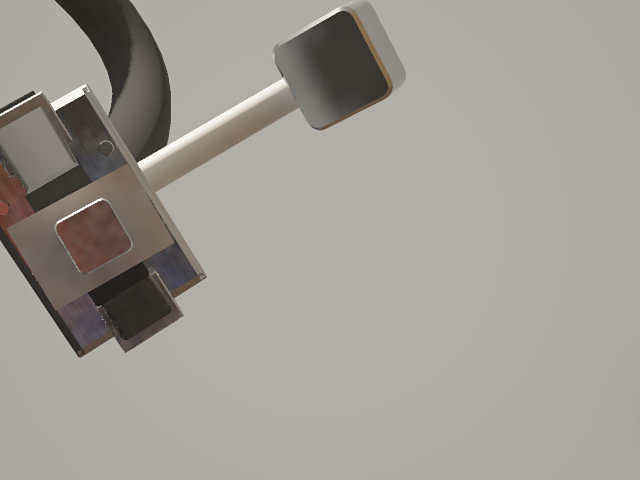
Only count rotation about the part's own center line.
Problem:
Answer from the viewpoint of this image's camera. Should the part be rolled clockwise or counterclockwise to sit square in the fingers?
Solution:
counterclockwise
